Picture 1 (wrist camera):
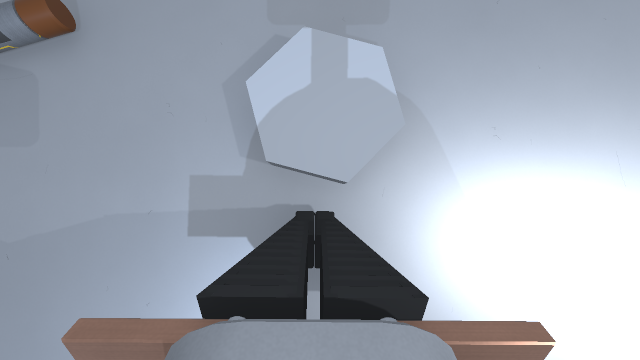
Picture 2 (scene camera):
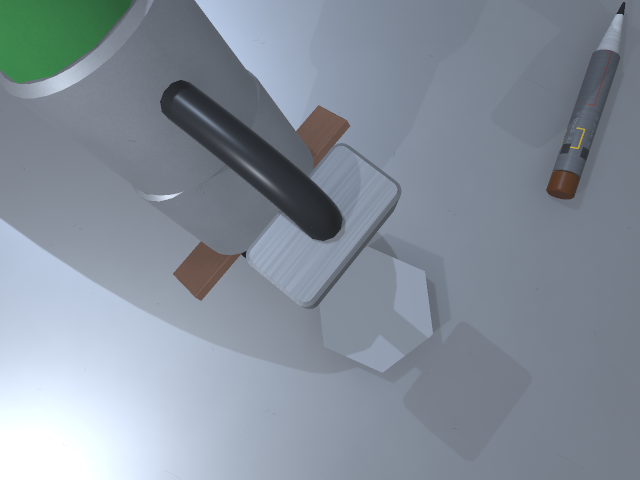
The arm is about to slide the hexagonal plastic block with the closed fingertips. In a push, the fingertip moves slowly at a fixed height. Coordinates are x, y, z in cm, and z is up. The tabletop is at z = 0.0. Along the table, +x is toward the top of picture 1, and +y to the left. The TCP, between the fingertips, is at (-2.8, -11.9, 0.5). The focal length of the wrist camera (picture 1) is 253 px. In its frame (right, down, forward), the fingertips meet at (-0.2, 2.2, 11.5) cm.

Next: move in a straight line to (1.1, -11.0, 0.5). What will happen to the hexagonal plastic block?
It slides, and turns clockwise by about 10° (seen from above).
